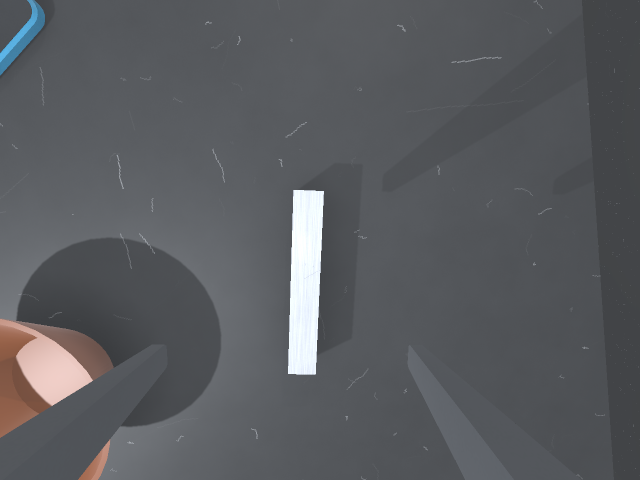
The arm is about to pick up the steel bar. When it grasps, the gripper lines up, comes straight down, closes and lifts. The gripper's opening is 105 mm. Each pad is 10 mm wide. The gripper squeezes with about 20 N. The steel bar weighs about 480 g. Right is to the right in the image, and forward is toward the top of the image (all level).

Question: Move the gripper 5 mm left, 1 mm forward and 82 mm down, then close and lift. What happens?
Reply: It's held firmly, and lifts cleanly.
